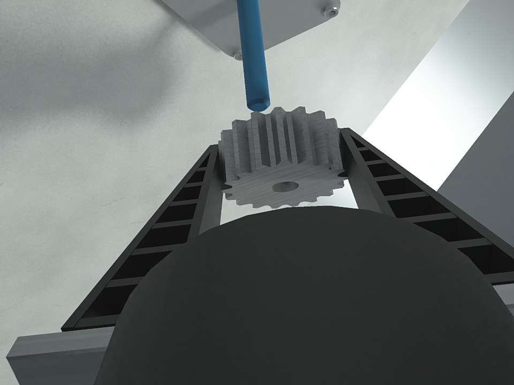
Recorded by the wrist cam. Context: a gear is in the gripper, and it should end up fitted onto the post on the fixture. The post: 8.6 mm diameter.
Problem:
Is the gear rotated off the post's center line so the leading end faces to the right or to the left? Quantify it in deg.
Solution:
0 degrees
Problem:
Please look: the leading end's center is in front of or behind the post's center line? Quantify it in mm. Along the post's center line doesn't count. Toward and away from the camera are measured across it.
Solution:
Behind, 1 mm
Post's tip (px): (259, 107)
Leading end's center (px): (278, 138)
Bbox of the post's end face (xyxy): [250, 103, 267, 112]
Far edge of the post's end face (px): (259, 111)
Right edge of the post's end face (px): (267, 106)
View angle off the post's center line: 59 degrees
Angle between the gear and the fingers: 42 degrees
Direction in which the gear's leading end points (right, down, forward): [-0.09, -0.93, 0.36]
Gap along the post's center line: 13 mm
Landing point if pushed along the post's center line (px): (275, 107)
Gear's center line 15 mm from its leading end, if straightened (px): (283, 176)
